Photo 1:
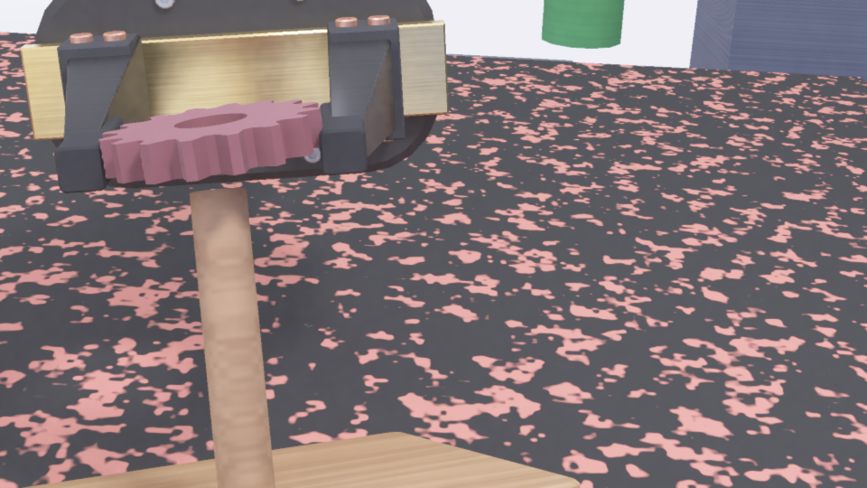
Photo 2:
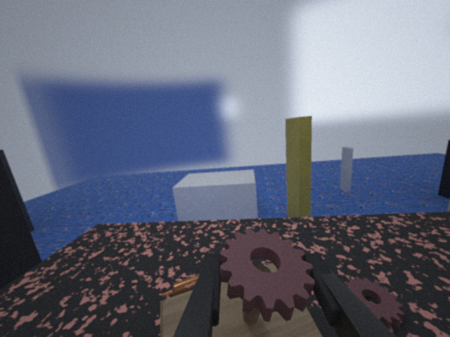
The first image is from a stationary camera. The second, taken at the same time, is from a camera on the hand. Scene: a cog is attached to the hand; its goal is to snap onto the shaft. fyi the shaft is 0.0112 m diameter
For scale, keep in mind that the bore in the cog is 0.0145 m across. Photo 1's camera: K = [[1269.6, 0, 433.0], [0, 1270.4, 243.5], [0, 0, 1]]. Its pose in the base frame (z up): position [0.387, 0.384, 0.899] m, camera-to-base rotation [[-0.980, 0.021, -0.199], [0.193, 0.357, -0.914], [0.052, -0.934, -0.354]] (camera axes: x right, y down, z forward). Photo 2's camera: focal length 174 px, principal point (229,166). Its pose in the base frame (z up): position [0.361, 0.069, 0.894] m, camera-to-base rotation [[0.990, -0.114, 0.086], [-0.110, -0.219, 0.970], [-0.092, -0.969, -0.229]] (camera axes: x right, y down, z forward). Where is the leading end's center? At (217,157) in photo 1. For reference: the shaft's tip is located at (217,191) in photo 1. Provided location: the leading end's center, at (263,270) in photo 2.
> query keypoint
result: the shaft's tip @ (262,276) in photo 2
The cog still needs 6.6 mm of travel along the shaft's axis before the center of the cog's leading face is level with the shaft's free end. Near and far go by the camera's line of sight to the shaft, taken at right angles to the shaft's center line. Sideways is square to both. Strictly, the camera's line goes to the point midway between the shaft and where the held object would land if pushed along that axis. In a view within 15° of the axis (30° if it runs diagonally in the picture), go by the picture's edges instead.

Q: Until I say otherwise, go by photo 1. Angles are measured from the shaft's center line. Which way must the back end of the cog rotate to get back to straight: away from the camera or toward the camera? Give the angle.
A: Away from the camera, 15°

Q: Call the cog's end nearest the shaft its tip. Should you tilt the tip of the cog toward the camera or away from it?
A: toward

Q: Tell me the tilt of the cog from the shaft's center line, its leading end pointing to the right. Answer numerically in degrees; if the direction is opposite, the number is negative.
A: 4

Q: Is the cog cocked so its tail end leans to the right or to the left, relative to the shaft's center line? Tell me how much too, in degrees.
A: Left, 4°

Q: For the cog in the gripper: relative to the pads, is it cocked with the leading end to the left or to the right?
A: Right

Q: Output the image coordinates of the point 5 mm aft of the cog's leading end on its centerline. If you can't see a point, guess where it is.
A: (212,132)

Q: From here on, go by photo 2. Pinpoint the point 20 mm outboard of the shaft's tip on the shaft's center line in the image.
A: (268,255)

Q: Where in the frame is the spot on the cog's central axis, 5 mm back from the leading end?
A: (264,262)

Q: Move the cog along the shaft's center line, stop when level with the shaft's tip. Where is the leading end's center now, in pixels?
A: (261,276)

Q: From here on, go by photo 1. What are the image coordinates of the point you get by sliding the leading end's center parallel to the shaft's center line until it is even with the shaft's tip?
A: (220,190)

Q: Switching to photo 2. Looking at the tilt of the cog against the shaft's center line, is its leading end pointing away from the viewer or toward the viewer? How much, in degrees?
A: Toward, 15°

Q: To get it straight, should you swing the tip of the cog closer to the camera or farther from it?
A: farther

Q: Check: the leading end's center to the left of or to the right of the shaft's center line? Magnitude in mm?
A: Left, 0.3 mm

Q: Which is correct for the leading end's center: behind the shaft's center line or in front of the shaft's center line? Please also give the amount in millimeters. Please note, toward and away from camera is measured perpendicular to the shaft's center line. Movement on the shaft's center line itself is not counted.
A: In front, 0.4 mm
